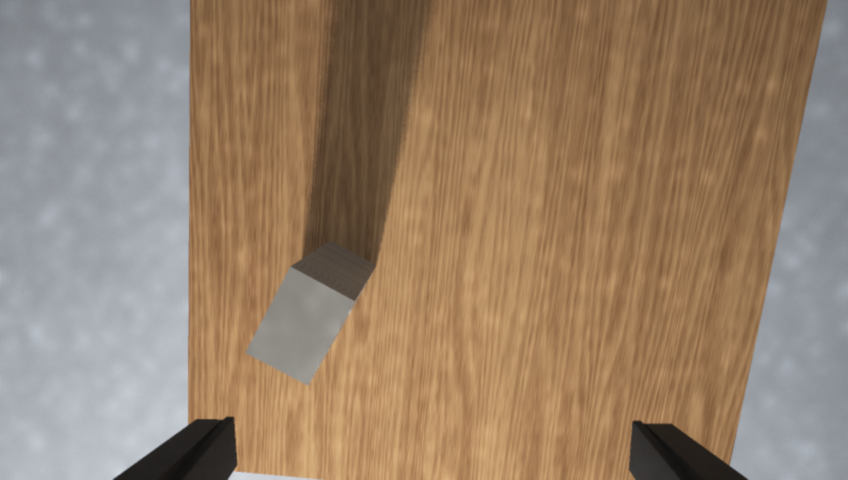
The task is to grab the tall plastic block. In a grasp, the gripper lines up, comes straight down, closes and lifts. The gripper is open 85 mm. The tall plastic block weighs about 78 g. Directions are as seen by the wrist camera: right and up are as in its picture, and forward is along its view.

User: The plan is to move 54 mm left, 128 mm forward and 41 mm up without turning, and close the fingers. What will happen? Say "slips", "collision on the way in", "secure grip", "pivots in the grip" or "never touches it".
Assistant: slips

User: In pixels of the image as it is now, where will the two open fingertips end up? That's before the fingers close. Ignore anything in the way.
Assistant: (239, 246) and (405, 246)

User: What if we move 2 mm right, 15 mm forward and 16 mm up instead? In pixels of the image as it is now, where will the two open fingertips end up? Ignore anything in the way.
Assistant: (271, 350) and (610, 353)

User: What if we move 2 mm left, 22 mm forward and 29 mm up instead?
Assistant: (265, 296) and (584, 298)
